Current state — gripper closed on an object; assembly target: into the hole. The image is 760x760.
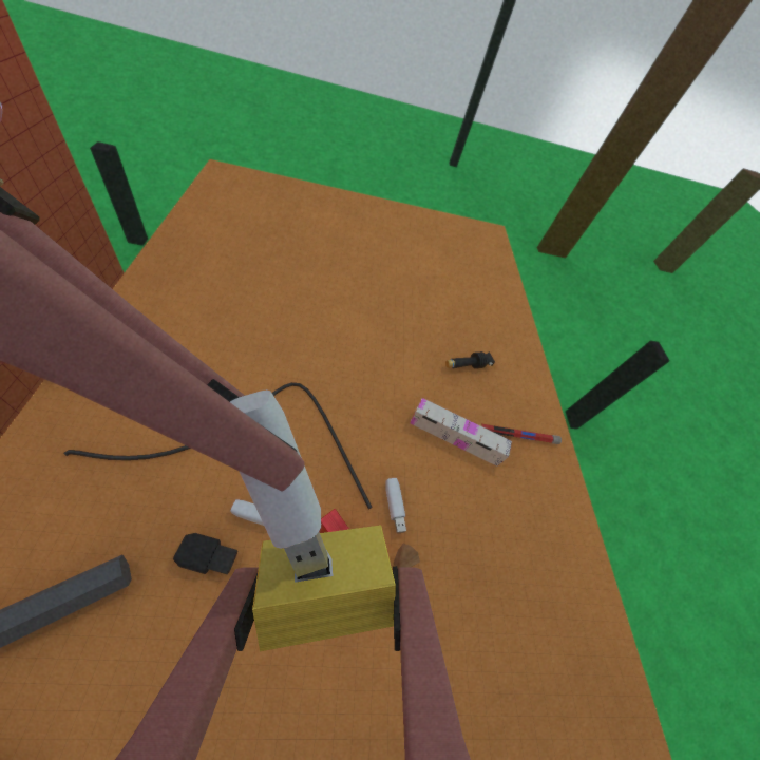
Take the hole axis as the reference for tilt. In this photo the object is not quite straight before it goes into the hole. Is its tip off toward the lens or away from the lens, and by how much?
Toward the lens, 4.9°

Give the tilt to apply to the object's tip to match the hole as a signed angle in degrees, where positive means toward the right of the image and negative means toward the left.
-14.1°
